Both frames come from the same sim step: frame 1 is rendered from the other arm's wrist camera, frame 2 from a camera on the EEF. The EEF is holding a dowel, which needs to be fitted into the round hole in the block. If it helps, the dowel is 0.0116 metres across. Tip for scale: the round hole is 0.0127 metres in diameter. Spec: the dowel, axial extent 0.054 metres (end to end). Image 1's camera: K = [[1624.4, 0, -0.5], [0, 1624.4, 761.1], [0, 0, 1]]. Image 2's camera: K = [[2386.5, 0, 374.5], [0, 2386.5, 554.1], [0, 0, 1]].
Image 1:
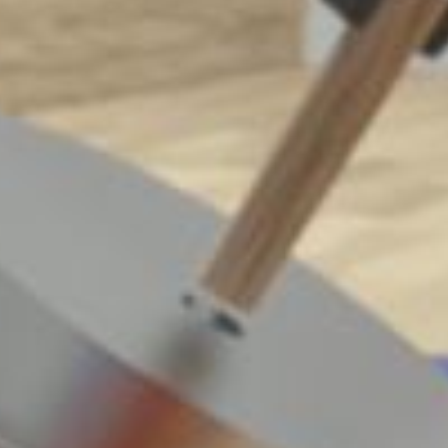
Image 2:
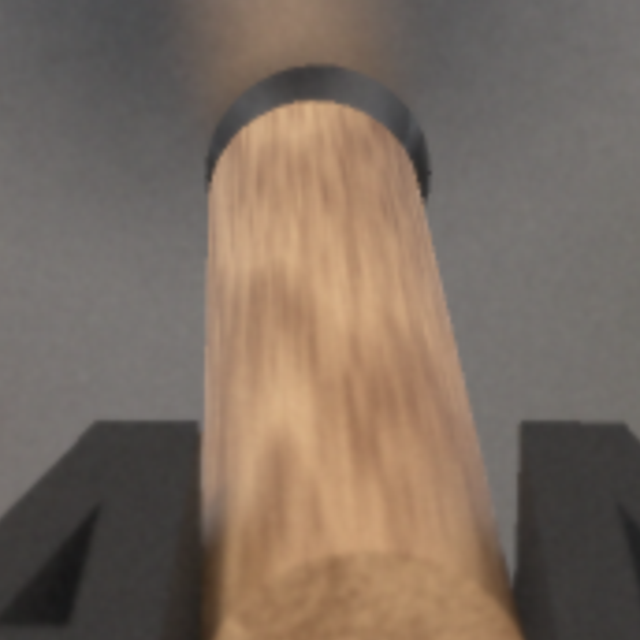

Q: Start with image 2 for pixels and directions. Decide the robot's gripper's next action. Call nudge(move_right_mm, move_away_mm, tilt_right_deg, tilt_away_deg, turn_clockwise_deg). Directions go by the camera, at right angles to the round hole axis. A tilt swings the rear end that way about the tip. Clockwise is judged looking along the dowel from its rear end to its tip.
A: nudge(0.4, -0.3, 0, 0, 0)
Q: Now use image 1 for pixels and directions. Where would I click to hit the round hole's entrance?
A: [213, 315]
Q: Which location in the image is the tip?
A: [226, 293]
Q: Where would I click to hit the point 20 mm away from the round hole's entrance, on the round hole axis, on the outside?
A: [278, 208]
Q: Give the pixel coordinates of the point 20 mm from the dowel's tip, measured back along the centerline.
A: [292, 184]
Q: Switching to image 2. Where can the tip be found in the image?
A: [314, 204]
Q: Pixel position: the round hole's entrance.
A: [318, 175]
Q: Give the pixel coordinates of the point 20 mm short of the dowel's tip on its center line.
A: [328, 337]
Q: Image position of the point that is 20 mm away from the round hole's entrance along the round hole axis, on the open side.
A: [332, 300]
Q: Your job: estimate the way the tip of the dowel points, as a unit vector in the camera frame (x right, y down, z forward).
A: [-0.06, -0.45, 0.89]
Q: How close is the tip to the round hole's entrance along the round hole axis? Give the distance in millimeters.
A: 4.3 mm
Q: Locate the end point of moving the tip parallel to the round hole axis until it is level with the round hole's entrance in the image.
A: [312, 181]
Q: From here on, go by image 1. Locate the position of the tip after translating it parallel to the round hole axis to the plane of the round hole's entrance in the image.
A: [212, 316]
